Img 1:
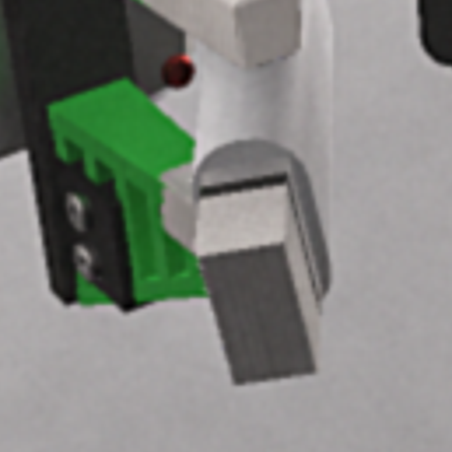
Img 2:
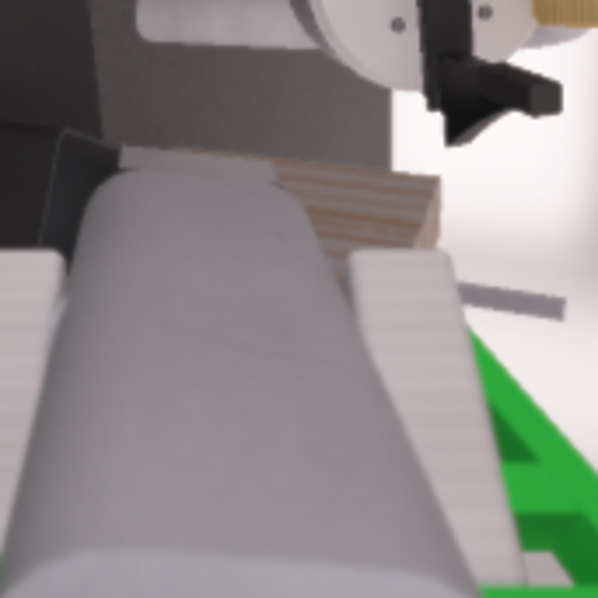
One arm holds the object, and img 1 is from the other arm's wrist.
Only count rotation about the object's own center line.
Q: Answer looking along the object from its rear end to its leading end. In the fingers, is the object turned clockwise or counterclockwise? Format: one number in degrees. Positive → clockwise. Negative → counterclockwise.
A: 7
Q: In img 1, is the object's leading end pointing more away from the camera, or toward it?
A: Toward
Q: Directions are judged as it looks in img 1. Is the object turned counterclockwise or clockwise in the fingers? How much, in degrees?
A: Counterclockwise, 7 deg
